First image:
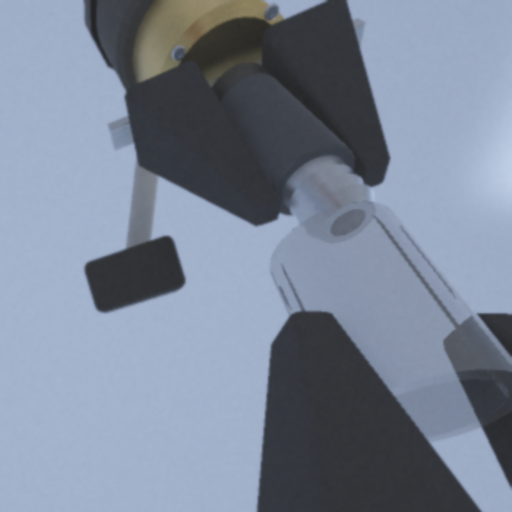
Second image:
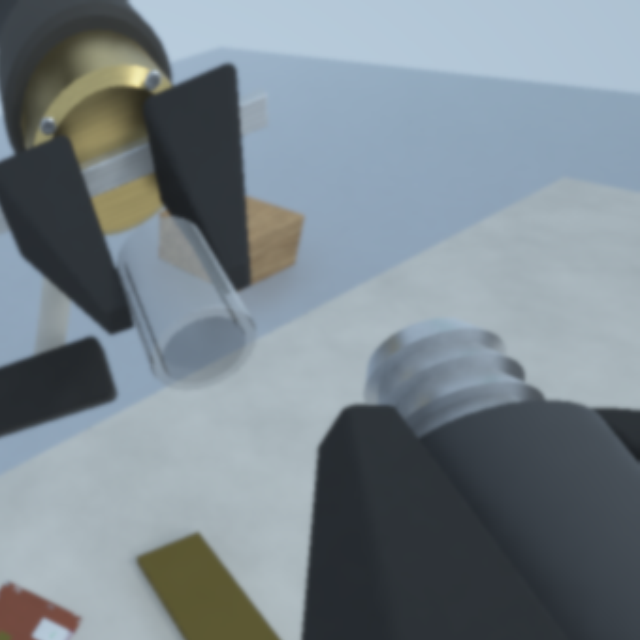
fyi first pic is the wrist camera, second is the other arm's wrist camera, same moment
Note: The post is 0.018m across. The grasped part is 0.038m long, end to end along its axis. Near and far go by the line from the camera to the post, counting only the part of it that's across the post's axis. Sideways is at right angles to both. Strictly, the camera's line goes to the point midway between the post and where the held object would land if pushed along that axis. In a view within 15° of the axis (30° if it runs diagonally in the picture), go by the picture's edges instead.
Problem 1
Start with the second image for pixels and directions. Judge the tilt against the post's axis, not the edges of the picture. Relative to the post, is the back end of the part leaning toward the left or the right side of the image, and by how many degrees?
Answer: Toward the left side, 7 degrees
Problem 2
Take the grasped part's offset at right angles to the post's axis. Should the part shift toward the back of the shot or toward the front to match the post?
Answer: Toward the front
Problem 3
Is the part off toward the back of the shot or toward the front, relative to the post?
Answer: Toward the back
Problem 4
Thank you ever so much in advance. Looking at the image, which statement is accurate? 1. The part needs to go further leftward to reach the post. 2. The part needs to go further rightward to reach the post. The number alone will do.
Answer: 2
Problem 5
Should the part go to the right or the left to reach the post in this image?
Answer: The right
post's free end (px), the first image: (347, 223)
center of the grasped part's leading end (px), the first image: (331, 250)
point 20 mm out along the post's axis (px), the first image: (390, 271)
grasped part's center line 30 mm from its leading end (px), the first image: (402, 371)
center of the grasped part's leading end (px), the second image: (203, 351)
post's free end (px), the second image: (418, 355)
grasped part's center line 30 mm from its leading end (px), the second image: (167, 276)
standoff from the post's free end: 28.4 mm
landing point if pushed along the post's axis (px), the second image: (228, 455)
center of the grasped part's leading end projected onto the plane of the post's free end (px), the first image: (271, 175)
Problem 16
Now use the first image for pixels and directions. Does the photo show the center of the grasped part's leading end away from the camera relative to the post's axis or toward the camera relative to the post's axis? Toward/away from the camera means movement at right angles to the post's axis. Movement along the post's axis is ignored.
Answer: toward
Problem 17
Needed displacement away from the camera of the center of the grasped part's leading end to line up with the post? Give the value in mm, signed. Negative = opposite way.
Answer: 32.6
